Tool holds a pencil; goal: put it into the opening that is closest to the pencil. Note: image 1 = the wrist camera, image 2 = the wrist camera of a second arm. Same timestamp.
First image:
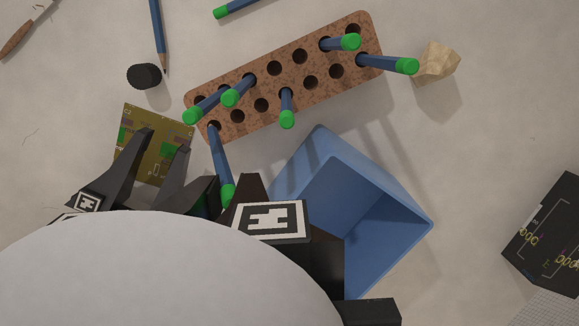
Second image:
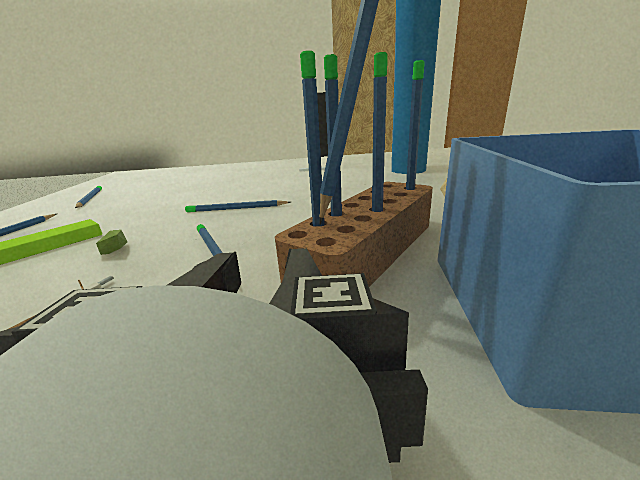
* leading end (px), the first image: [210, 123]
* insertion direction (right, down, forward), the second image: [0.06, 0.91, 0.41]
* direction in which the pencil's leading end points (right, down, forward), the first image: [-0.30, -0.38, 0.88]
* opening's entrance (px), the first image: [214, 126]
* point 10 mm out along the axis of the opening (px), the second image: [325, 224]
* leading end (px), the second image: [320, 224]
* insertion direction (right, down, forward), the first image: [-0.02, -0.35, 0.94]
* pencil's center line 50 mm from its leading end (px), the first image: [216, 146]
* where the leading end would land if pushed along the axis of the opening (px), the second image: [321, 239]
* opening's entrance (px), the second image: [326, 241]
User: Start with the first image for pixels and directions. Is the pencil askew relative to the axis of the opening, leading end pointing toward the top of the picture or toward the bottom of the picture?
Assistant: up
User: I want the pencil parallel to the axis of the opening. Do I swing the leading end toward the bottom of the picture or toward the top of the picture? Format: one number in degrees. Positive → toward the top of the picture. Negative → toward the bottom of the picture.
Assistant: -2.5
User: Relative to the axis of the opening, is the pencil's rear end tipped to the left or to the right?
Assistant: right
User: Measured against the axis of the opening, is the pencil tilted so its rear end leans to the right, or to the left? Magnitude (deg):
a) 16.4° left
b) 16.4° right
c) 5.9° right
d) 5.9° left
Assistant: b
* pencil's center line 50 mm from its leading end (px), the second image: [342, 125]
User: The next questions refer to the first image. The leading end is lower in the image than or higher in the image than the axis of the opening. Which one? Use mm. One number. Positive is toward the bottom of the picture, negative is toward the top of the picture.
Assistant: -4.3
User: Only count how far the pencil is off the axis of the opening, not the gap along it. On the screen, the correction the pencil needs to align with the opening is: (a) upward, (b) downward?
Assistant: (b) downward
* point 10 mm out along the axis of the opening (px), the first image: [211, 130]
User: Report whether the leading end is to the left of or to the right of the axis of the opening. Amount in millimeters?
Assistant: left, 0.7 mm
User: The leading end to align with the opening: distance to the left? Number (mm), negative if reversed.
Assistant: -0.7
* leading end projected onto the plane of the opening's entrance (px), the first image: [212, 121]
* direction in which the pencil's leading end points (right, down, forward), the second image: [-0.21, 0.93, 0.31]
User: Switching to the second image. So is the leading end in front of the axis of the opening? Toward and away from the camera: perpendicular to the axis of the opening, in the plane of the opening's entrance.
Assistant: no
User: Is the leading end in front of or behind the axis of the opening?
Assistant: behind
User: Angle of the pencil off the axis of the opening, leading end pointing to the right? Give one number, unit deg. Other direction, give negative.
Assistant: -15.6
